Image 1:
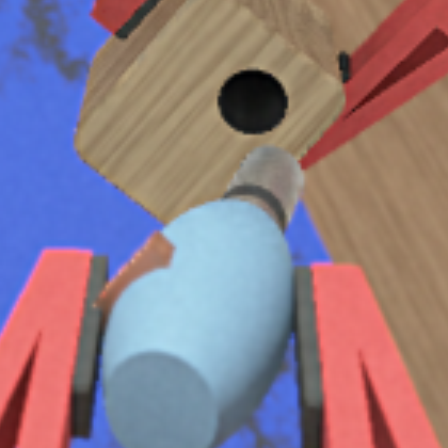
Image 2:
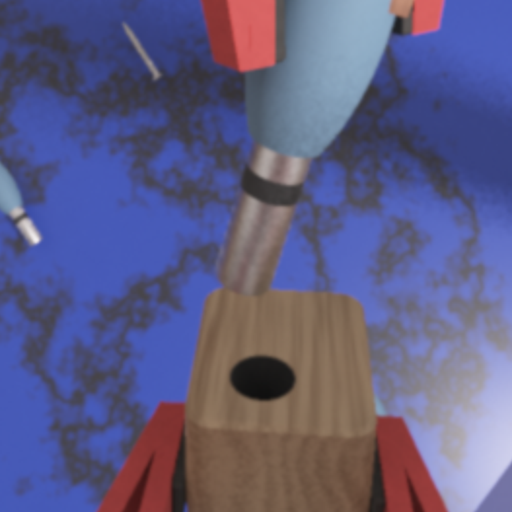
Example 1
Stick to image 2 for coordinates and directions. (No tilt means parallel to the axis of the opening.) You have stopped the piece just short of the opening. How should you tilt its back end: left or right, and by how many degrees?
Left, 14.1°
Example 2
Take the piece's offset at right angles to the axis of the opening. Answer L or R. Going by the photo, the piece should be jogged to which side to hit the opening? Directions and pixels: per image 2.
R
